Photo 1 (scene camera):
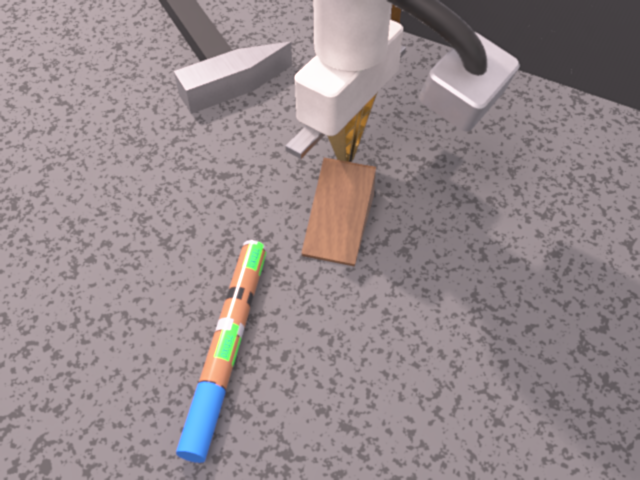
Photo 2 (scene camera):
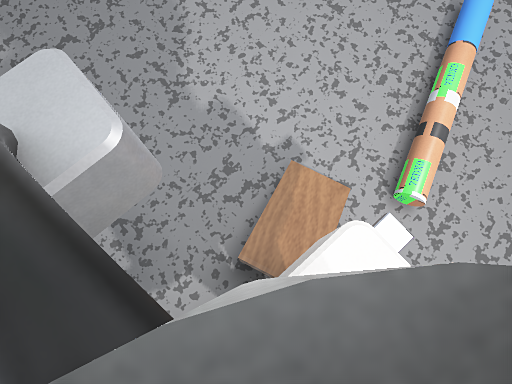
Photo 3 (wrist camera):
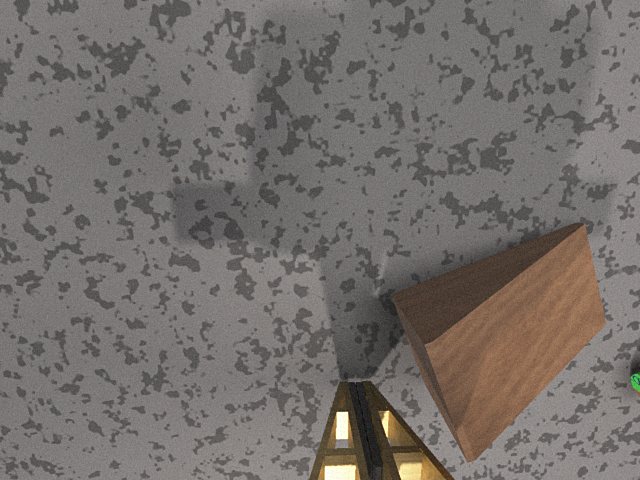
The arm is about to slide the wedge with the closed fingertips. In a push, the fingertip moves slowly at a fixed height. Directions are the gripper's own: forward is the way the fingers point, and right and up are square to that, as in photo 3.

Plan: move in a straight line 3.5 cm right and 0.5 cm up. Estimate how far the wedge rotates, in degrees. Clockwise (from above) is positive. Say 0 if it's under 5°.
-30
